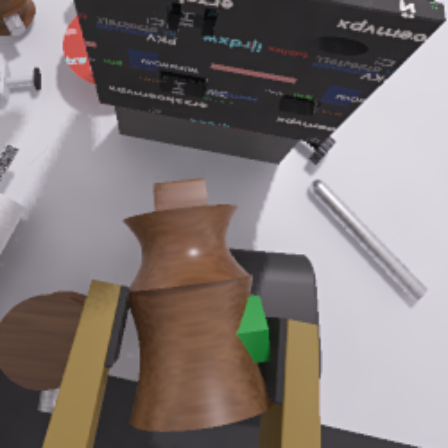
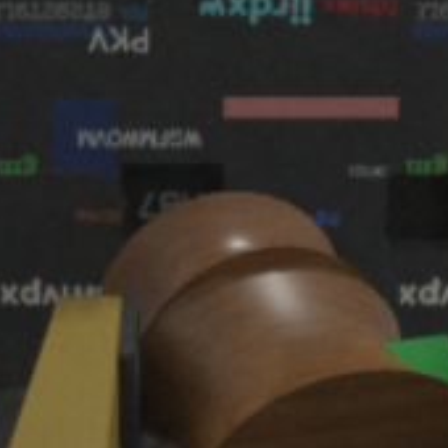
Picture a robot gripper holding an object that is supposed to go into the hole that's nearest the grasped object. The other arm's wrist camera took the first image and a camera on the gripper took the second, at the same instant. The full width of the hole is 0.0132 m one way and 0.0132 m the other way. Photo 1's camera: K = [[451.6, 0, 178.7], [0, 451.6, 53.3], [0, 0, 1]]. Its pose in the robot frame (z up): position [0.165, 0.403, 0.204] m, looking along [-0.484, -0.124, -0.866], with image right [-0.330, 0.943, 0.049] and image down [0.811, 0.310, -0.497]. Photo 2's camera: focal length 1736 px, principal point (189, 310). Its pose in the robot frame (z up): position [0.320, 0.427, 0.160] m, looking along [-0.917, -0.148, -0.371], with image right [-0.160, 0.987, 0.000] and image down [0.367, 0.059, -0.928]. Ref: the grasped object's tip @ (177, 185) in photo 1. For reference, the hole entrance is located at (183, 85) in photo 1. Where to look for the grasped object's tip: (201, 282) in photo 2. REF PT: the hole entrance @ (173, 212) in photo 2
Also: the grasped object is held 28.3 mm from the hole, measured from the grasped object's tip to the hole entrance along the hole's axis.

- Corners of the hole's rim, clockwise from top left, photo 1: (160, 70), (208, 78), (203, 98), (160, 90)
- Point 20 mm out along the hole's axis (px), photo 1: (170, 152)
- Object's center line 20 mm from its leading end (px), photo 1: (187, 272)
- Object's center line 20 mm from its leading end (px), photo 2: (258, 360)
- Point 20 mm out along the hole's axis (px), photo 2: (171, 266)
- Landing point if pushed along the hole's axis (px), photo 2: (199, 204)
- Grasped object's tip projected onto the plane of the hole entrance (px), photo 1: (195, 85)

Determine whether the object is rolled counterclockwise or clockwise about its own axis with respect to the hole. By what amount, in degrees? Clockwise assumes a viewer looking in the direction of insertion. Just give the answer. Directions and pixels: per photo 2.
0.0°

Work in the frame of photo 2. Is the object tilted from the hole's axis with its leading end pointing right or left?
Left

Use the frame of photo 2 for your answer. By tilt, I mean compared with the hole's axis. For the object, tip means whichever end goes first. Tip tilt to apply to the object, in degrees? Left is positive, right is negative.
-16.9°

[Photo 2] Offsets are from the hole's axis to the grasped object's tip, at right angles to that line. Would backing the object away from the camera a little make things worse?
No

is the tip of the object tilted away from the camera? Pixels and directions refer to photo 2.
no

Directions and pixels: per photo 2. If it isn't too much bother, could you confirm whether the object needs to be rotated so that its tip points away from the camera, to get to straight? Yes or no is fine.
Yes

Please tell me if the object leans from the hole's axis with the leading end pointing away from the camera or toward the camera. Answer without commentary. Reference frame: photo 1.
Toward

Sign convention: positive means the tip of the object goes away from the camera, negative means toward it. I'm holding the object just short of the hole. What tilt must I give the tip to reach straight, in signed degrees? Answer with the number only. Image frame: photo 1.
3.9
